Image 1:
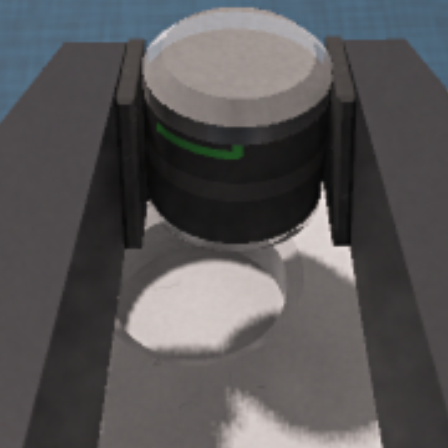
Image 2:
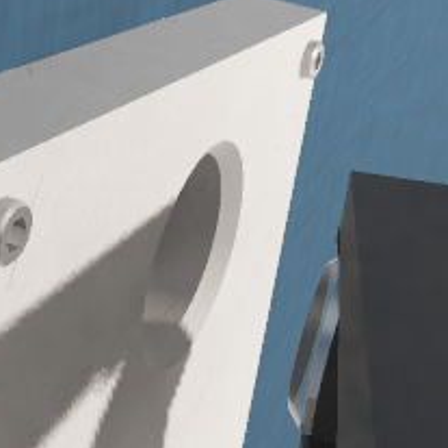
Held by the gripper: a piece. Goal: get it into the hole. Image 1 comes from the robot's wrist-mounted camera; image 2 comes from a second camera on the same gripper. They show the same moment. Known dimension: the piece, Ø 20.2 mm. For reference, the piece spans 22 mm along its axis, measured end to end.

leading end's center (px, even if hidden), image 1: [233, 200]
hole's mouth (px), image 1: [198, 273]
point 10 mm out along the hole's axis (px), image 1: [195, 223]
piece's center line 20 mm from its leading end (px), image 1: [238, 64]
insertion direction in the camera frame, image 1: [0.00, 0.70, 0.72]
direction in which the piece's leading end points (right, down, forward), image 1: [-0.03, 0.76, 0.64]
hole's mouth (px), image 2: [196, 256]
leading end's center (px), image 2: [309, 334]
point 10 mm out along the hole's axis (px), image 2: [279, 283]
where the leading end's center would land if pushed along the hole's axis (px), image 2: [190, 293]
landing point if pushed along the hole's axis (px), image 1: [234, 274]

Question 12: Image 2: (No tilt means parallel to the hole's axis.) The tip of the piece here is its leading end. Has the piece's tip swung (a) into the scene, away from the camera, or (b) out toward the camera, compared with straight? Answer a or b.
b

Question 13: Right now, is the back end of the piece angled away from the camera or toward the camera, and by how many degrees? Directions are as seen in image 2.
Away from the camera, 6 degrees

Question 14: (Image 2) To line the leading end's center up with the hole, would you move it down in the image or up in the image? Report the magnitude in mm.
up, 4.2 mm

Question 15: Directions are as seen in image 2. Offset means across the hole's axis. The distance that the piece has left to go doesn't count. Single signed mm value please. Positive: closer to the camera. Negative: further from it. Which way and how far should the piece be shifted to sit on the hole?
2.1
